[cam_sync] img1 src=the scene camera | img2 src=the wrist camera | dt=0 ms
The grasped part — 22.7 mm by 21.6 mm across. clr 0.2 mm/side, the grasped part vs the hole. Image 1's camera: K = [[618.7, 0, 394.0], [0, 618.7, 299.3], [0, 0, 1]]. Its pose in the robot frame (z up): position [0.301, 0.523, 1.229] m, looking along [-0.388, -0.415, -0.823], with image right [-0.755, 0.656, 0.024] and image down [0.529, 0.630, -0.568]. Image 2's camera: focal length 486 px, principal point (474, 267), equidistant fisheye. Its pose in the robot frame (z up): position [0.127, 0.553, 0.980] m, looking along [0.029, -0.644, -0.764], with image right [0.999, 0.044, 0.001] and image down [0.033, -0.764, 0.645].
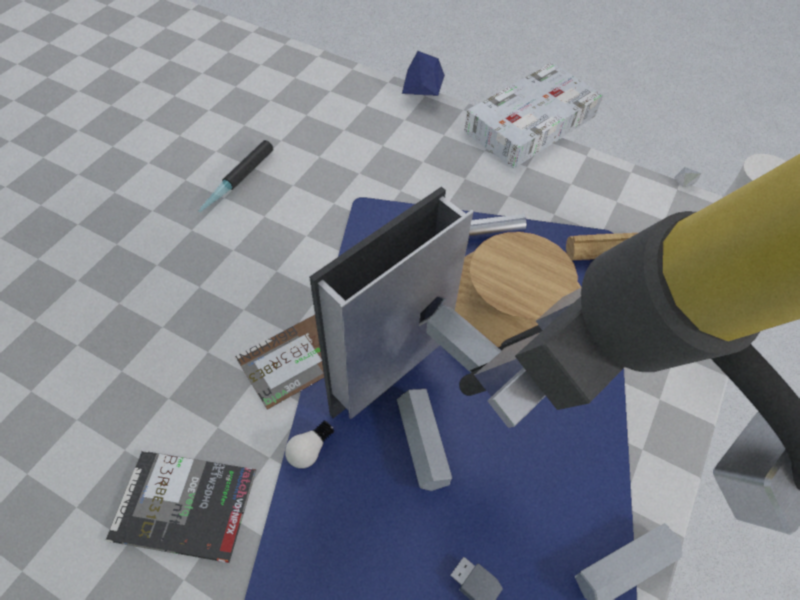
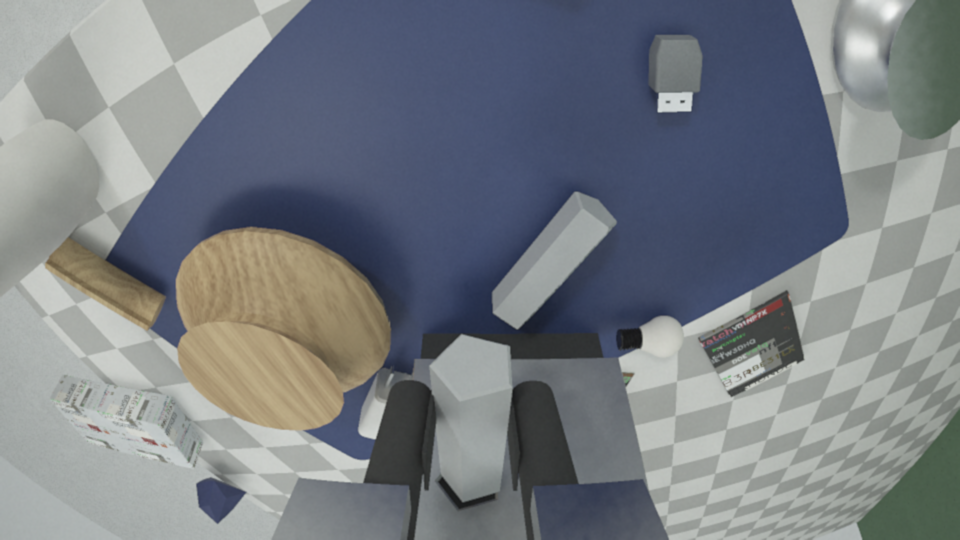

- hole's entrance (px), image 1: (431, 310)
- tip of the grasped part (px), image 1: (437, 317)
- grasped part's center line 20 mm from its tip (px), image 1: (459, 337)
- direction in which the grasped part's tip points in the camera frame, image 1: [-0.68, -0.61, 0.40]
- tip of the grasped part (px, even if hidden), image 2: (473, 475)
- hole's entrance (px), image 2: (469, 481)
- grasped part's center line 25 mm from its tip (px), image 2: (473, 443)
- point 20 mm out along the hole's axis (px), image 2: (469, 458)
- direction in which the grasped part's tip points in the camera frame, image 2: [-0.01, 0.76, 0.64]
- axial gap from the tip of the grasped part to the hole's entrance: 6.3 mm
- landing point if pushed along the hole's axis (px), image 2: (473, 482)
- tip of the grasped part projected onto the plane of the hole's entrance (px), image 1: (430, 311)
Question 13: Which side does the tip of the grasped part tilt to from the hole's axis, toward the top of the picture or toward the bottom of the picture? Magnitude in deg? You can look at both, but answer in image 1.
0°
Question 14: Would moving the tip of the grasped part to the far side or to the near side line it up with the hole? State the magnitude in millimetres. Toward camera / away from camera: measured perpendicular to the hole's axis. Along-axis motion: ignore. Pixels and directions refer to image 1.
far side, 1.0 mm
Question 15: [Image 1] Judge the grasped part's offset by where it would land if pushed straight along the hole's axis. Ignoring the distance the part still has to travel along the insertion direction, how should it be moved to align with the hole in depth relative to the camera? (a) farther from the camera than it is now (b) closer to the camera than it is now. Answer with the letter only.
a
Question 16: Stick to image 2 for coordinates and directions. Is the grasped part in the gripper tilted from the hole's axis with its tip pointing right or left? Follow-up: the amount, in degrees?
0°
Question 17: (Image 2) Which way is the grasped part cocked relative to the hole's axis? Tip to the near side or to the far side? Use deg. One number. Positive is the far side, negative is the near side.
0
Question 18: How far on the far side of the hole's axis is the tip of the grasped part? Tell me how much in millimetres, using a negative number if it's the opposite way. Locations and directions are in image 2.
-0.4
